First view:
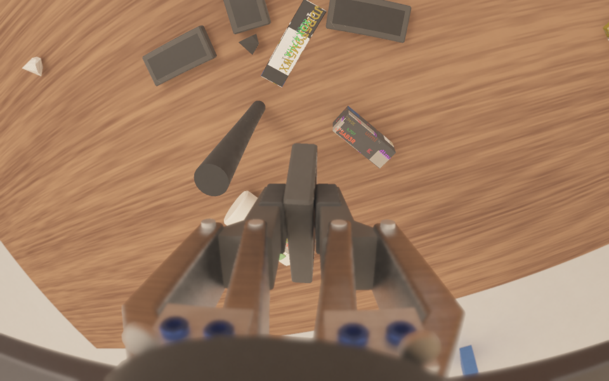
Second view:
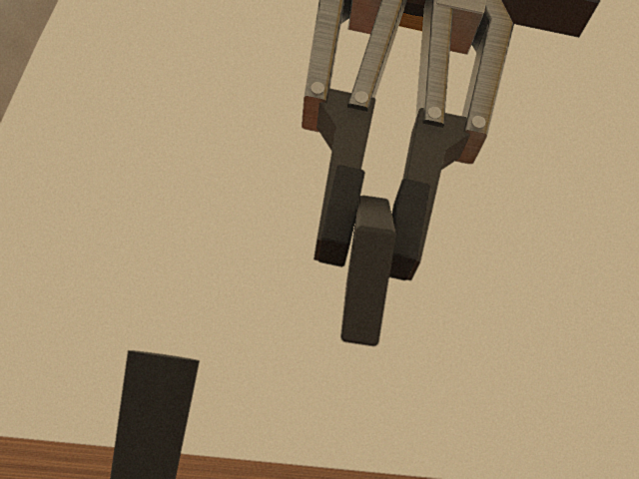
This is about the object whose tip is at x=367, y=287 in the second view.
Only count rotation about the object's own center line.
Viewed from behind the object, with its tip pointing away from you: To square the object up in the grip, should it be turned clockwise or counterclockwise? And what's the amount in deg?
Counterclockwise, 4°
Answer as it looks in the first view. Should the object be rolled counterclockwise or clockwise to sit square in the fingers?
Counterclockwise
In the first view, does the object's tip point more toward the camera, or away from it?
Away
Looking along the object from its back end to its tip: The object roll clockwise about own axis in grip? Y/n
Yes
